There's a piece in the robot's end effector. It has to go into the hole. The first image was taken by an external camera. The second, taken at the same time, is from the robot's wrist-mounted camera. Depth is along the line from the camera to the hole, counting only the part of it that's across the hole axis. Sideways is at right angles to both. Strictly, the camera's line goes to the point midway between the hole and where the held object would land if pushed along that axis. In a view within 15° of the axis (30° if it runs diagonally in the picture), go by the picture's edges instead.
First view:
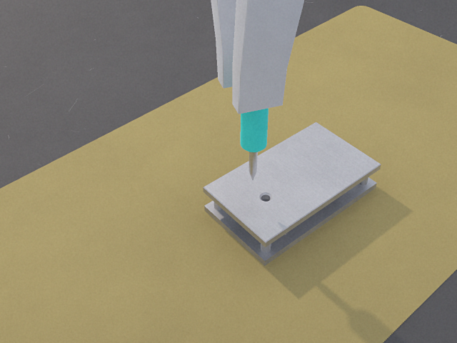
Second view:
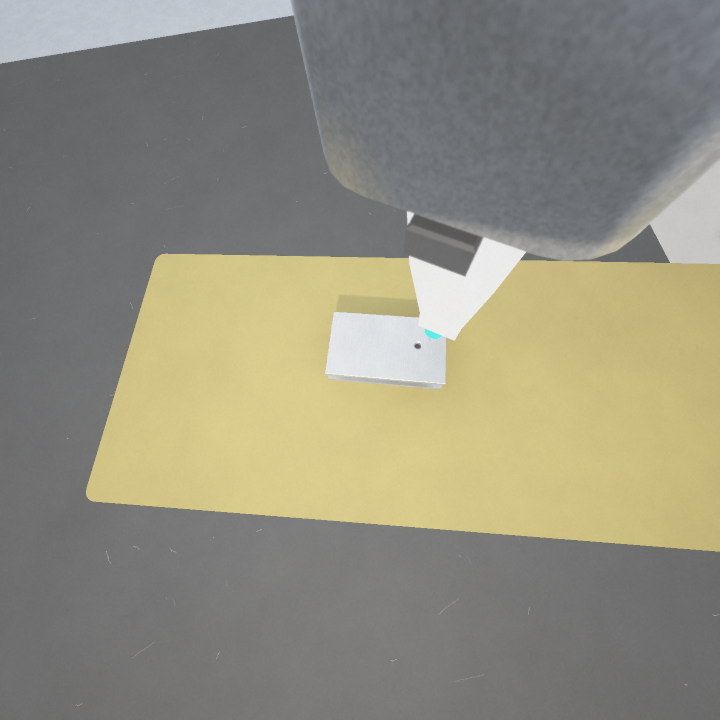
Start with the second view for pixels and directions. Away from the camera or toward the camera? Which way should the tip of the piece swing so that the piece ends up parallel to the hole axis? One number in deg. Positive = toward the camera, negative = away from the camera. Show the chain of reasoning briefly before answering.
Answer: Tip at (430, 342)
10 mm back along its center line: (432, 336)
If it were straight, that would be at (432, 336)
The difference has a component of 0.4 px toward the camera
At about 1.46 px/mm, that's 0.4 / 1.46 = 0.3 mm
Its back end leans asin(0.3 / 10) = 2° that way, so its tip points away from the camera
=> 2

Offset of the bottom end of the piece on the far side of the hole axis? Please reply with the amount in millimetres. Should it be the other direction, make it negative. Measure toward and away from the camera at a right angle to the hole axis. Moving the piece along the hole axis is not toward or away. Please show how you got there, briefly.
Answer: The second view: tip at (430, 342), hole at (417, 345)
The first view: tip at (252, 179), hole at (265, 196)
Let g be the gap along the axis, d the offset away from the second view's camera, and s the offset to the right in the second view
s ≈ 7.2 mm
In the second view it looks 4.2 mm out along the axis: 0.37 g + 0.93 d - 0.04 s = 4.2
In the first view it looks 8.0 mm out along the axis: 0.7 g - 0.64 d - 0.33 s = 8.0
Solving: g = 14.1 mm, d = -0.8 mm
=> -0.8
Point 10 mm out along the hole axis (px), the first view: (266, 182)
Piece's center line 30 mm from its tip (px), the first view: (254, 130)
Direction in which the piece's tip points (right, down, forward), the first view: [0.01, 0.75, 0.66]
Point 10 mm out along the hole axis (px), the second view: (419, 340)
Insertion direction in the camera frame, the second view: [0.06, 0.31, 0.95]
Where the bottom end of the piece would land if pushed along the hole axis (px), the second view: (427, 349)
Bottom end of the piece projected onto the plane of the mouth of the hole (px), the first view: (252, 200)
